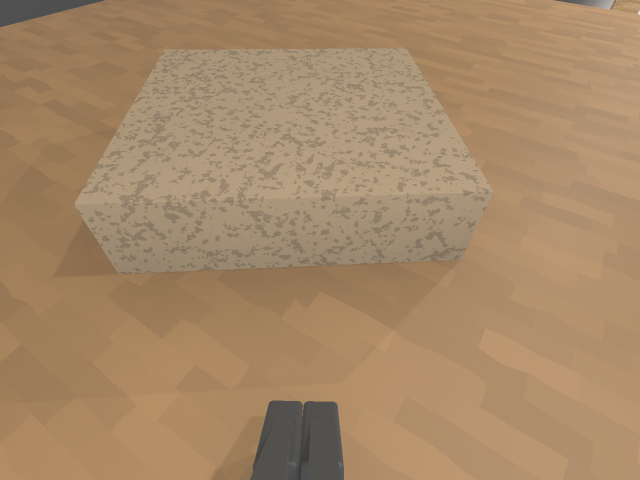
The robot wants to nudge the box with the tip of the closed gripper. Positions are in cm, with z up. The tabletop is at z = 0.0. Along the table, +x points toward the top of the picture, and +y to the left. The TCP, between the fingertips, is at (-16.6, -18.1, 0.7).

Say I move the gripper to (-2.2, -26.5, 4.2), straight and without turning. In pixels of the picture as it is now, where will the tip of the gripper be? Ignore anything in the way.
(478, 90)

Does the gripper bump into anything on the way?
Yes.
